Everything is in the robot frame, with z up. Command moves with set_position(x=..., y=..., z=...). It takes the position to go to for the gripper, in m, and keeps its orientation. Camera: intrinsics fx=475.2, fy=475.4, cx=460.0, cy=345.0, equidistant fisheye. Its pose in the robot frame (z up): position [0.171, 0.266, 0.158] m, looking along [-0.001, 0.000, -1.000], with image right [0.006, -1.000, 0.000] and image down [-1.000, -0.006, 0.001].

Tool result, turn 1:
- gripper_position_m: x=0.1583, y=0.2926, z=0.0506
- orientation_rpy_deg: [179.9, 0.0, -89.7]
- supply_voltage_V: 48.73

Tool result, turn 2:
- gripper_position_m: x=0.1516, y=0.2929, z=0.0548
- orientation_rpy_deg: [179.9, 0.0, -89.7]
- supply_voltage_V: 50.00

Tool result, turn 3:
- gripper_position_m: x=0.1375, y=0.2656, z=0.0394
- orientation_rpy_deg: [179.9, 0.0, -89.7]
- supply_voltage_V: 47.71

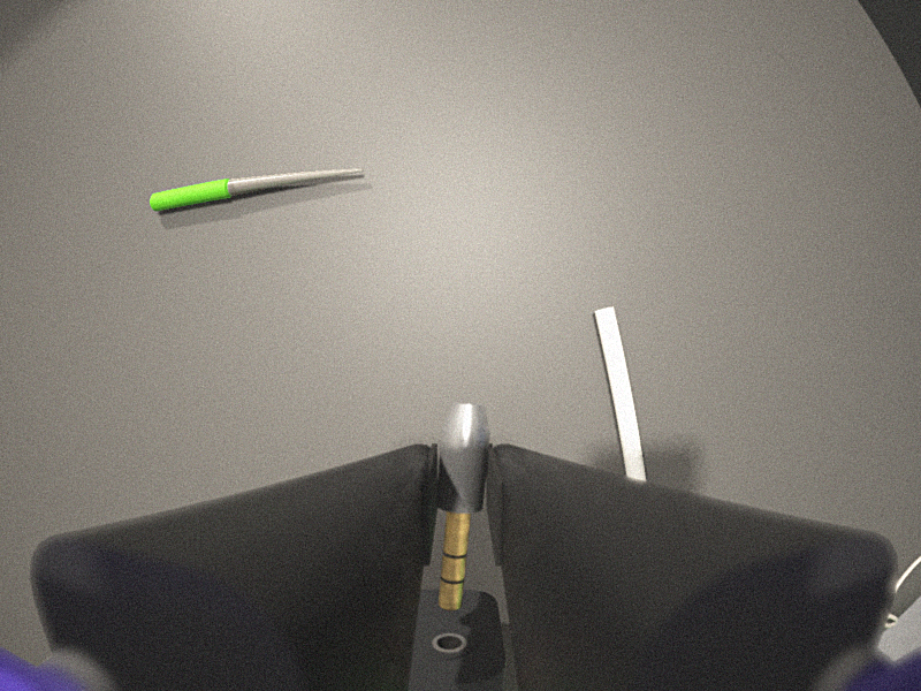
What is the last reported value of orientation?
[179.9, 0.0, -89.7]
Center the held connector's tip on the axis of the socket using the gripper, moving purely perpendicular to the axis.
set_position(x=0.1375, y=0.2656, z=0.0456)
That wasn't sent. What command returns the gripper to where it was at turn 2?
set_position(x=0.1516, y=0.2929, z=0.0548)
